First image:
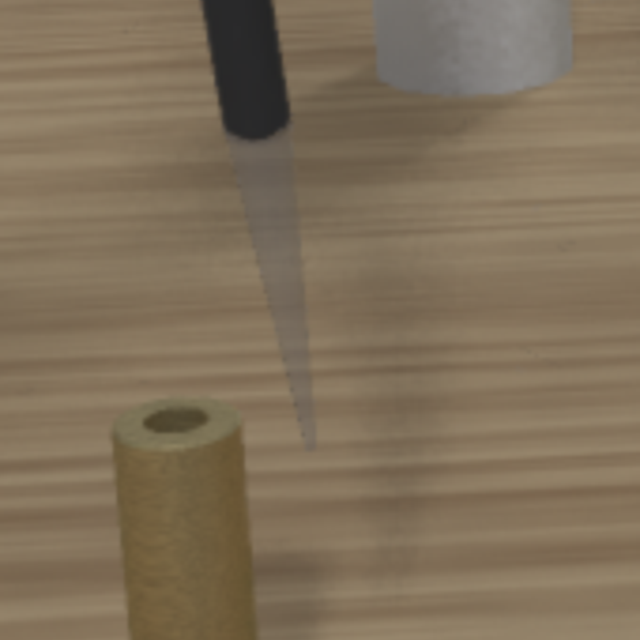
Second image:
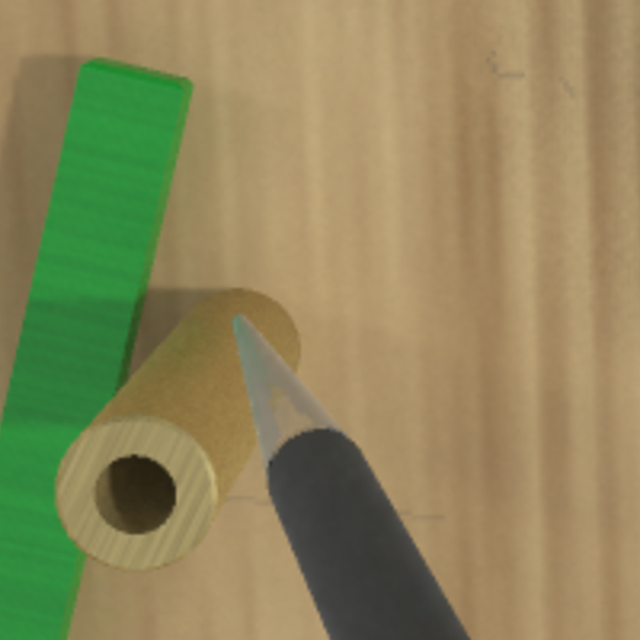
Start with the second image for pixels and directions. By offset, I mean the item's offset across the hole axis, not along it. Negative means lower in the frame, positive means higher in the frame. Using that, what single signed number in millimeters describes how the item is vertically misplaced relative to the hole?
+15.3 mm
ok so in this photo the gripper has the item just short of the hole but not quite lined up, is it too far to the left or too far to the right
too far to the right
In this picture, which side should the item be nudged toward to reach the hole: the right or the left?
It should be nudged toward the left.
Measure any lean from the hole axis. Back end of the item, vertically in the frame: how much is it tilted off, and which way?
3°, down
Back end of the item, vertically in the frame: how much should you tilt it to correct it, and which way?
3°, up
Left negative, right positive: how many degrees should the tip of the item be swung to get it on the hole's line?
16°
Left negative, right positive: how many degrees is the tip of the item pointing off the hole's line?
-16°
